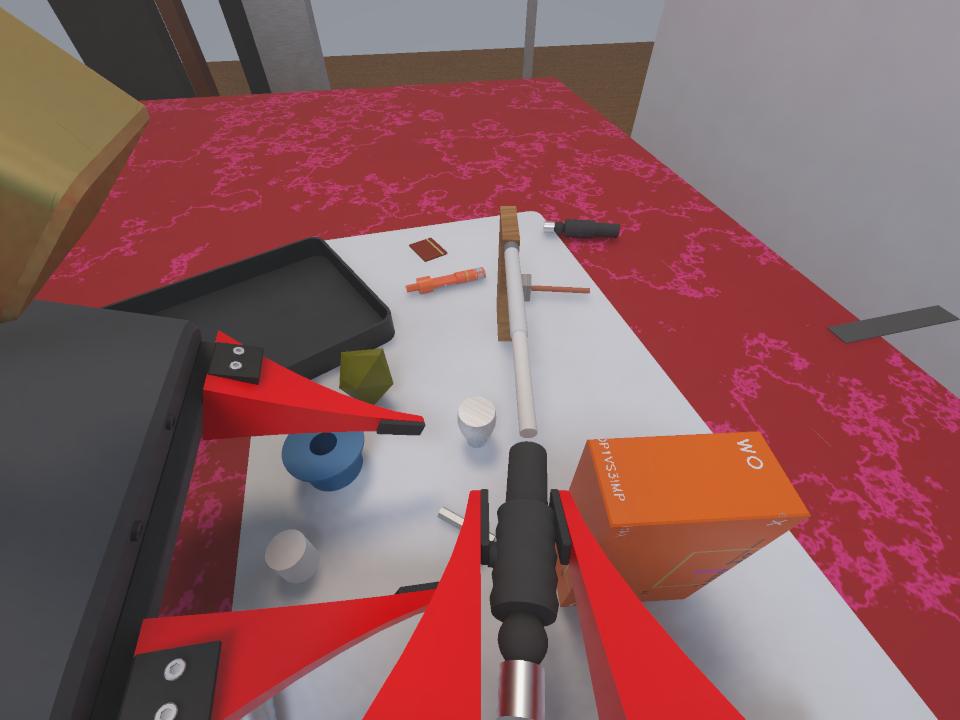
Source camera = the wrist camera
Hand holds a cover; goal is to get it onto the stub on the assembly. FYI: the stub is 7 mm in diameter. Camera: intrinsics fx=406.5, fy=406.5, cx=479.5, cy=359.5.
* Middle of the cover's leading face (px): (527,453)
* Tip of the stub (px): (528,433)
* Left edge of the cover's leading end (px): (509,452)
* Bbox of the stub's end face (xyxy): [519, 428, 537, 438]
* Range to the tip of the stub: 15.9 cm
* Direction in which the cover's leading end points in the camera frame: [0.11, -0.62, 0.77]
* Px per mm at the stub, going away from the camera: 1.4
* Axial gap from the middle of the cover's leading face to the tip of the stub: 13.1 mm
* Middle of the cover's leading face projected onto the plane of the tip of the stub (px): (525,421)
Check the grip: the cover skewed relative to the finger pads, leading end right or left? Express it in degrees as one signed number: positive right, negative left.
7
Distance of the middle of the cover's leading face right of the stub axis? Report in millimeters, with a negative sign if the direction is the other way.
-0.8
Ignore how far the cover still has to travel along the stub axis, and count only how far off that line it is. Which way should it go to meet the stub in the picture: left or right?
Right
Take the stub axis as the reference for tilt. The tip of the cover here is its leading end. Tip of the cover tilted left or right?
Right
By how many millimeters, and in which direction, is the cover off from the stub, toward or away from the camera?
8.4 mm toward the camera
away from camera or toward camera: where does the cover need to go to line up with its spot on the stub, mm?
away from camera, 8.4 mm
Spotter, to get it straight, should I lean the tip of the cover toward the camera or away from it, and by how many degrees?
Toward the camera, 9°
